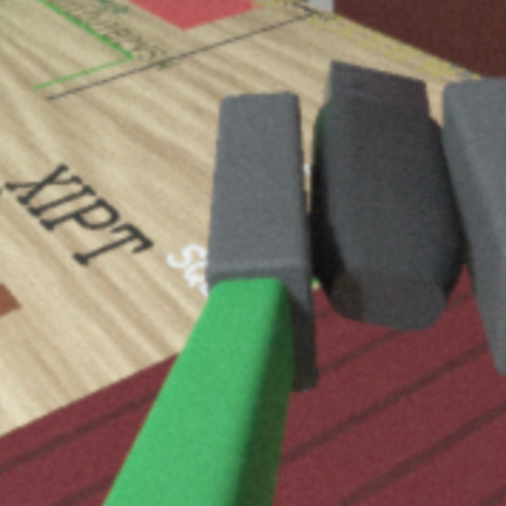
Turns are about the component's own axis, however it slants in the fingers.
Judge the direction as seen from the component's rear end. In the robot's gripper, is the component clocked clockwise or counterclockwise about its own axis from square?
Clockwise

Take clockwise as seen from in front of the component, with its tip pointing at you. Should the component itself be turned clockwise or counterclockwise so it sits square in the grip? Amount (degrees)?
Clockwise, 16 deg

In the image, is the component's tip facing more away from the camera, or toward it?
Away
